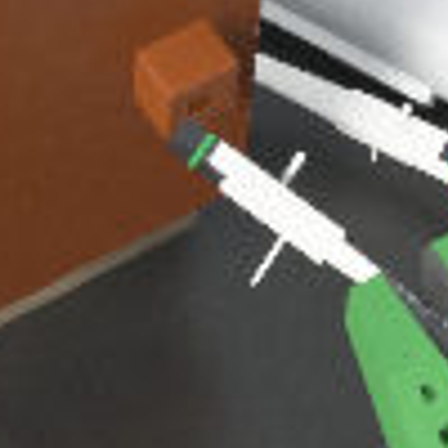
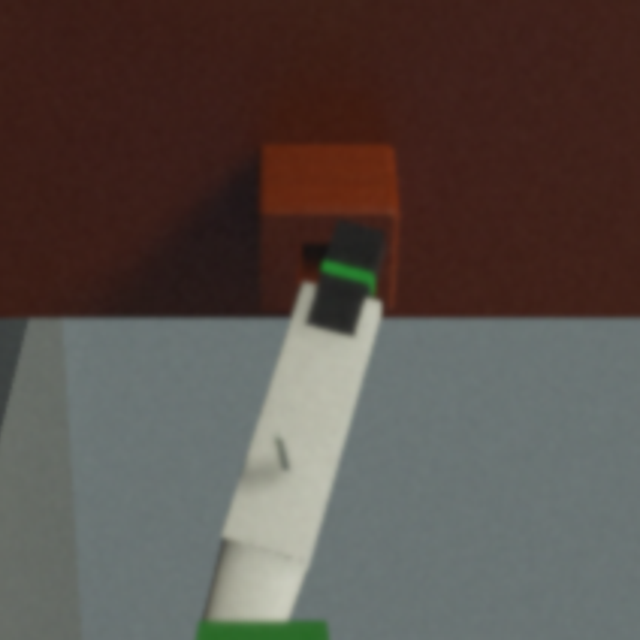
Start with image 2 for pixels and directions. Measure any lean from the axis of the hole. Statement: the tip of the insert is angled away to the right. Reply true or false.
true
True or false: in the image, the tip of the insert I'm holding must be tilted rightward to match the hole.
False
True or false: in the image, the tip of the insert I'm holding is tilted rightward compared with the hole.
True
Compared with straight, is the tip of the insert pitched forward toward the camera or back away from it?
The tip is pitched forward toward the camera.
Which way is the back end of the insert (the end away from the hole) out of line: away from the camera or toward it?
Away from the camera
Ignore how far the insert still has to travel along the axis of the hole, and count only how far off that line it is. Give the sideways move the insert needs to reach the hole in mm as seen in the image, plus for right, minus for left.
-2.7 mm
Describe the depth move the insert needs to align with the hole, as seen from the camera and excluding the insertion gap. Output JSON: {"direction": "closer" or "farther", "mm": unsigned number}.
{"direction": "farther", "mm": 5.7}
